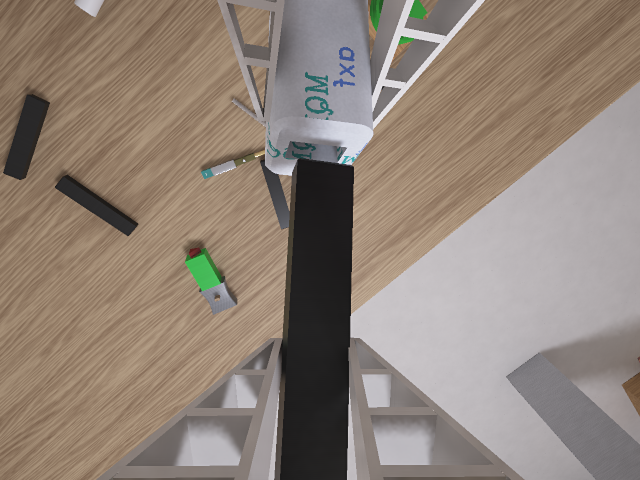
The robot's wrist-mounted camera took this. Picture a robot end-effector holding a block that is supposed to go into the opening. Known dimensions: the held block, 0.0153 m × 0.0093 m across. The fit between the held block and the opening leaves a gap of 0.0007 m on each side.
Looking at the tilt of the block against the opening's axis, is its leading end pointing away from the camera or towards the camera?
towards
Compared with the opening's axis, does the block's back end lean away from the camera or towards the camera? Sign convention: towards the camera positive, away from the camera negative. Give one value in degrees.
-2
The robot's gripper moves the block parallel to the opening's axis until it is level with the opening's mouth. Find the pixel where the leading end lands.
(322, 143)
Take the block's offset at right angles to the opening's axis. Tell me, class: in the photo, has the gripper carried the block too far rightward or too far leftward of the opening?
It has carried it too far rightward.
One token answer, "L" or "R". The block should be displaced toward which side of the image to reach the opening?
L
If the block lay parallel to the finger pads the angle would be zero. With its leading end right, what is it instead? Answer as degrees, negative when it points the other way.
3
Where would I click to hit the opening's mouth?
(315, 152)
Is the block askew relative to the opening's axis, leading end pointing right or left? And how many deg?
right, 3°
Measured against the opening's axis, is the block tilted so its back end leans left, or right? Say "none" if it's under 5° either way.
none
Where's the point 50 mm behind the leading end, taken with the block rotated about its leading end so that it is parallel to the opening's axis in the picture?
(323, 357)
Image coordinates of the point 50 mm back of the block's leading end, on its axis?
(314, 356)
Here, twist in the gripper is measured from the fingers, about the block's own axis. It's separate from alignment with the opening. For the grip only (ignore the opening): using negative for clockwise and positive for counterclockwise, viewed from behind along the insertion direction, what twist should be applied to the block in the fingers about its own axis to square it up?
13°
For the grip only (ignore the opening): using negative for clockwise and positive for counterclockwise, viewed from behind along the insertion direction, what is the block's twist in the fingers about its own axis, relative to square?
-13°
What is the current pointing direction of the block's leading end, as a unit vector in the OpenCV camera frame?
[0.04, -0.98, 0.20]
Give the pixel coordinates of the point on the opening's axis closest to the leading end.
(315, 174)
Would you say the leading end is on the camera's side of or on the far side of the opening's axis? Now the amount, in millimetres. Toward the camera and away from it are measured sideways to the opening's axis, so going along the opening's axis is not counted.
camera's side, 5.5 mm
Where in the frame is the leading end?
(322, 166)
